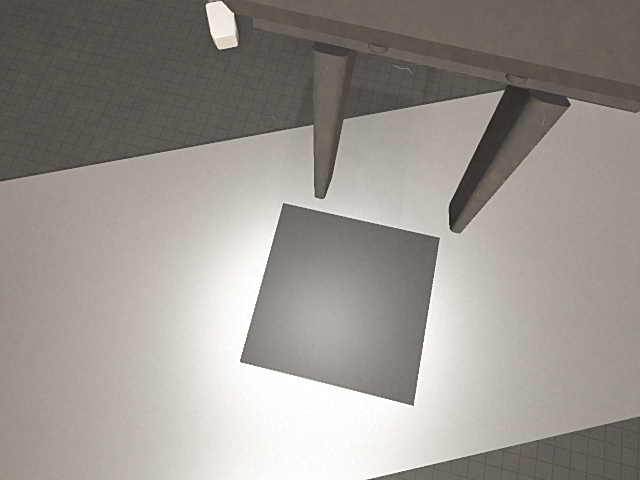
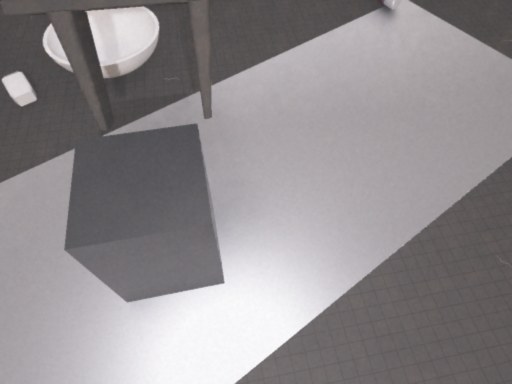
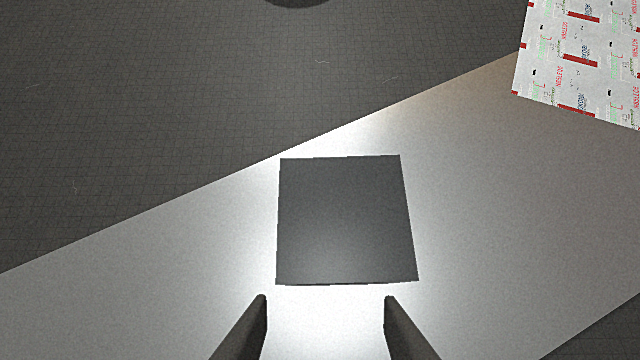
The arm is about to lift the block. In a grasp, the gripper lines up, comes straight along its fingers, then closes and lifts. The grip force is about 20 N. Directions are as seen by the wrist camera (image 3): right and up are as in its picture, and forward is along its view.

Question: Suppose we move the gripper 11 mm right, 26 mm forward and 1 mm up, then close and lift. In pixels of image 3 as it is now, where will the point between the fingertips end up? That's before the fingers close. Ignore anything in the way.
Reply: [344, 285]

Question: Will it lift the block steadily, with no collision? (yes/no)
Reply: no

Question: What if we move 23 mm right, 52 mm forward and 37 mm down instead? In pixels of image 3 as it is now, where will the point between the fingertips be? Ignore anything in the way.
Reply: [361, 331]

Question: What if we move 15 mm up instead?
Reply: [325, 277]

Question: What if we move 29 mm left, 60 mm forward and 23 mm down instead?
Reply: [277, 302]
